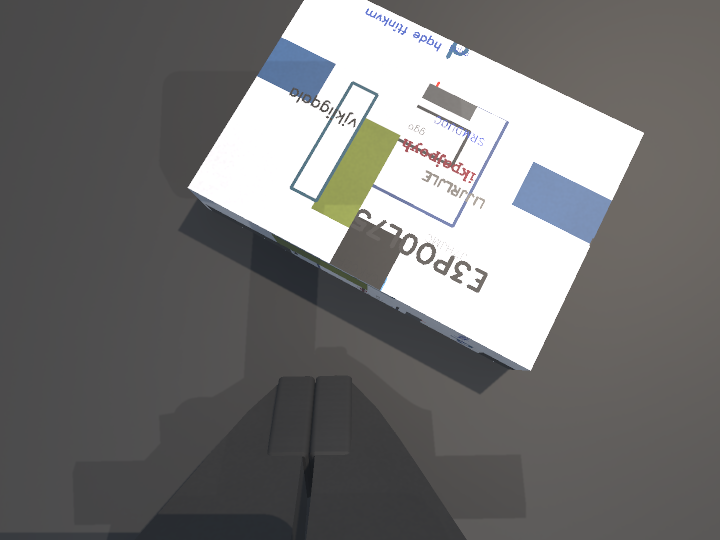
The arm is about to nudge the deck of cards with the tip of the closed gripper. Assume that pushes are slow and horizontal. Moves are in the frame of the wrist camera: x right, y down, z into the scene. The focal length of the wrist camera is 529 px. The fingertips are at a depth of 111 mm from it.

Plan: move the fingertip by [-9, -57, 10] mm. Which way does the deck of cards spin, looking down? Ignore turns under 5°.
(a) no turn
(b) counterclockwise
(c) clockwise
c

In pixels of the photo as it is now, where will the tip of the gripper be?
[282, 139]

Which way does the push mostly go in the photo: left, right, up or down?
up

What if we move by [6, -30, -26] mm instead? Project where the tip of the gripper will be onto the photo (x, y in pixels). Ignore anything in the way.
[340, 249]
